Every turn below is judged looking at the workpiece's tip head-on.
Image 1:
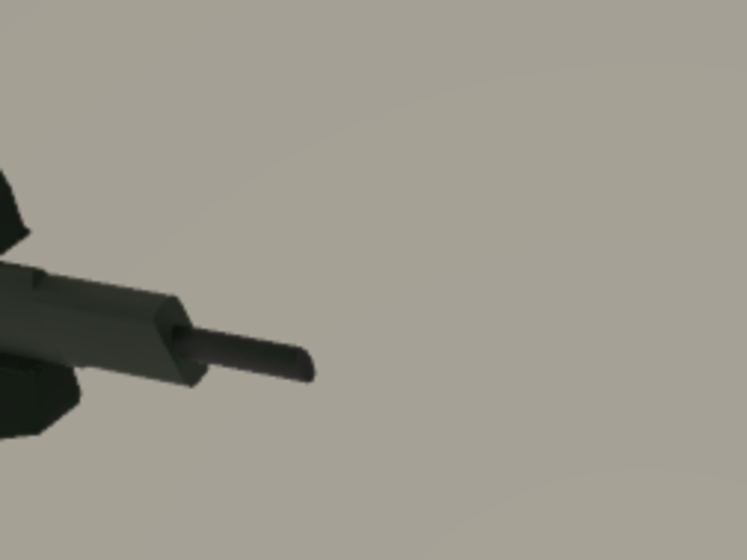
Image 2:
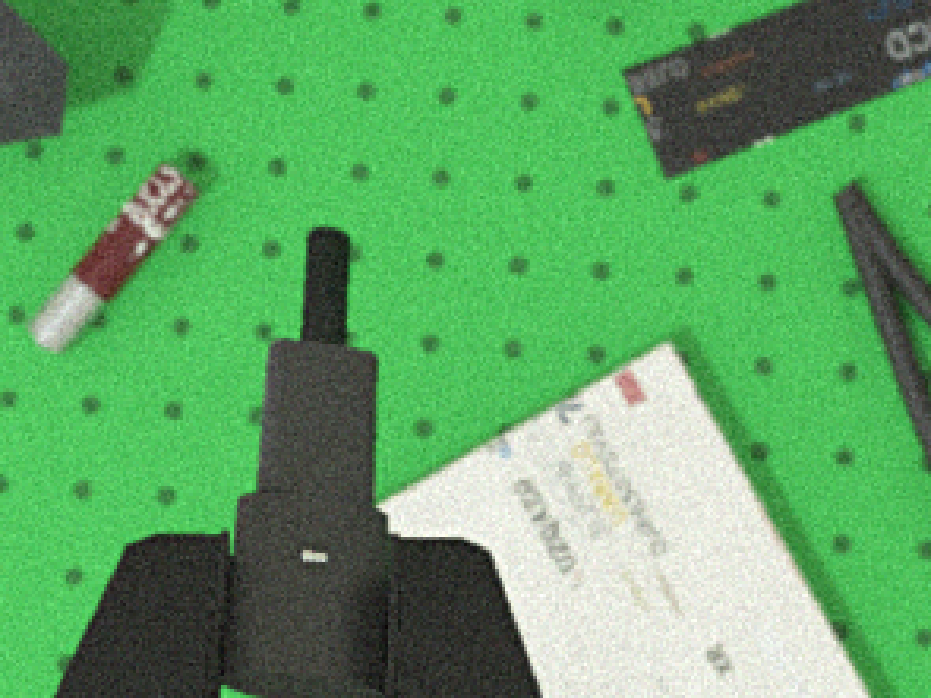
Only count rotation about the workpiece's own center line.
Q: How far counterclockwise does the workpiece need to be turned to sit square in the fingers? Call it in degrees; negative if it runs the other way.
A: -10.2
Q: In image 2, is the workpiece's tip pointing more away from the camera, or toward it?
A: away
